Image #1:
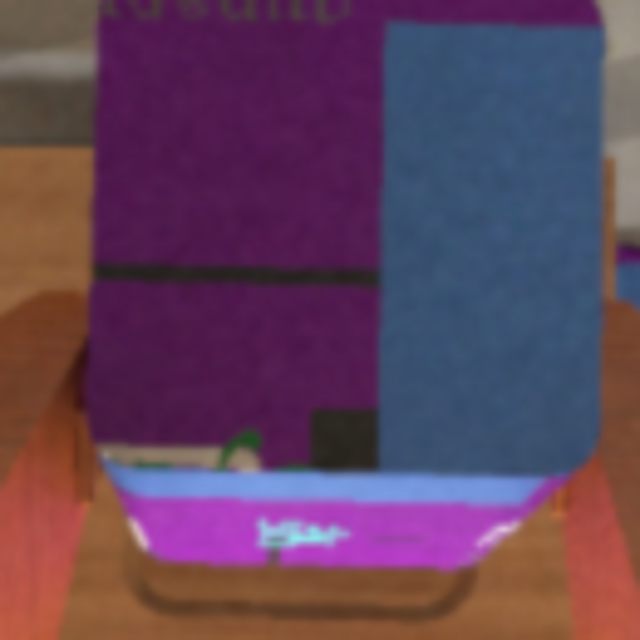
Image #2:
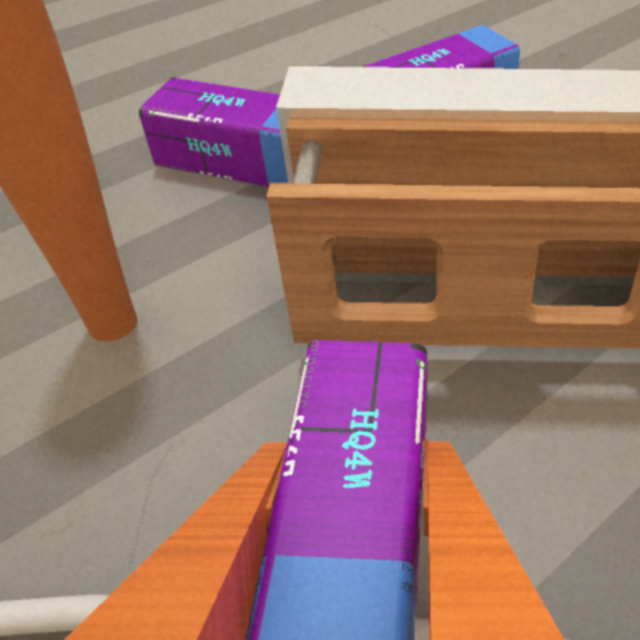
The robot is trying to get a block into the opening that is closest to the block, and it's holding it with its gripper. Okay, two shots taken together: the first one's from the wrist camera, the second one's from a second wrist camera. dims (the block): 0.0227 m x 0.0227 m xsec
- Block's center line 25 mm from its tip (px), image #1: (328, 324)
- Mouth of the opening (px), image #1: (302, 442)
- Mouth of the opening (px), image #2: (384, 281)
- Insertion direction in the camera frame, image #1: [0.01, 0.11, 0.99]
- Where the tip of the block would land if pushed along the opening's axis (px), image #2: (379, 281)
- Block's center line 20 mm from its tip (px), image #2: (358, 468)
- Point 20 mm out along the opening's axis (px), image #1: (300, 404)
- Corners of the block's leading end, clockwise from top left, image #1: (144, 208), (496, 217), (492, 568), (134, 560)
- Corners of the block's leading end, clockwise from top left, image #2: (306, 339), (427, 343), (426, 415), (318, 411)
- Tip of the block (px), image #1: (317, 387)
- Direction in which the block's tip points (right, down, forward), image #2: [0.04, -0.68, 0.73]
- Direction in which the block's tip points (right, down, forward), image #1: [-0.02, 0.10, 0.99]
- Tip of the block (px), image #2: (369, 379)
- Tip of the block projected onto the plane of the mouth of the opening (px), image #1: (317, 442)
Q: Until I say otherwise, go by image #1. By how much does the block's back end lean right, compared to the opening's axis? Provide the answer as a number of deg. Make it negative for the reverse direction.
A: 1.5
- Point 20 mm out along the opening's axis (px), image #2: (378, 349)
